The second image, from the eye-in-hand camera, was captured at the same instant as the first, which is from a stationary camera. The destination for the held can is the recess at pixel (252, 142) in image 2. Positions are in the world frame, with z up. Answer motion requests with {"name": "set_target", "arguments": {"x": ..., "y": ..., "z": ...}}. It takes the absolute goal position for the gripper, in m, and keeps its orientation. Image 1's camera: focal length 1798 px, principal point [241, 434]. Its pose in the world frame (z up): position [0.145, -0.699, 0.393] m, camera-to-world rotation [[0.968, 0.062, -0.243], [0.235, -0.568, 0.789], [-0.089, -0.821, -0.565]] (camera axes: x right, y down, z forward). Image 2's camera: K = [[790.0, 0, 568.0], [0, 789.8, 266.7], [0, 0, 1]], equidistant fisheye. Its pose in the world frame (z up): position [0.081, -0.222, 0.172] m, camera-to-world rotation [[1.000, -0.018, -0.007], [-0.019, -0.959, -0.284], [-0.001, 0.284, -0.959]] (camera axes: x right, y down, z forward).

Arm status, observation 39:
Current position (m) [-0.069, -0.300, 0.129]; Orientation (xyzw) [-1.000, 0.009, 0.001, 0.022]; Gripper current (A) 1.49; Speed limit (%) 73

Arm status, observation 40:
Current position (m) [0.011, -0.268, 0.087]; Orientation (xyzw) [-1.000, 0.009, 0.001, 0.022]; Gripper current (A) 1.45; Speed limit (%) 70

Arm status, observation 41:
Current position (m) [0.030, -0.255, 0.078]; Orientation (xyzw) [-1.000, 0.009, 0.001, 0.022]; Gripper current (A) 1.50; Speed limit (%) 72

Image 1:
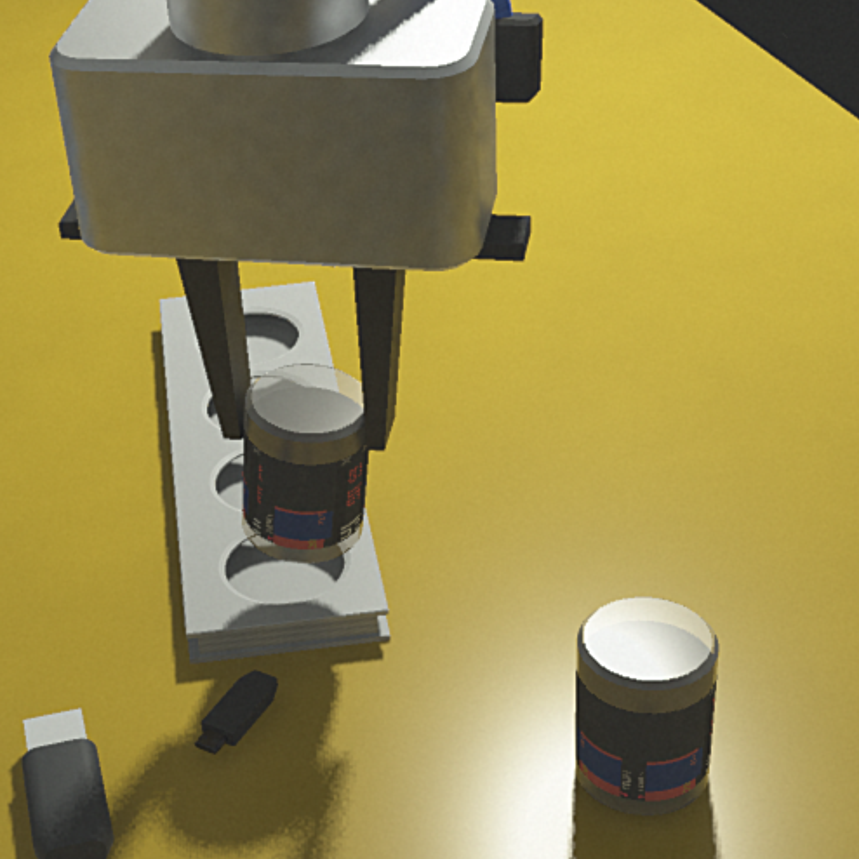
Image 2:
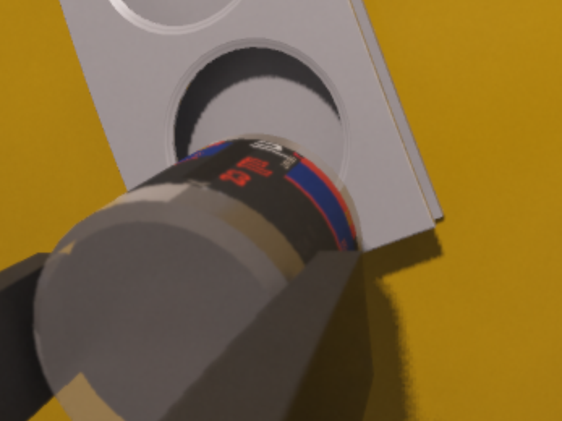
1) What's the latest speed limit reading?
72%
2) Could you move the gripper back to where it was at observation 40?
{"name": "set_target", "arguments": {"x": 0.011, "y": -0.268, "z": 0.087}}
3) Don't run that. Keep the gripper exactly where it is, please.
{"name": "set_target", "arguments": {"x": 0.030, "y": -0.255, "z": 0.078}}
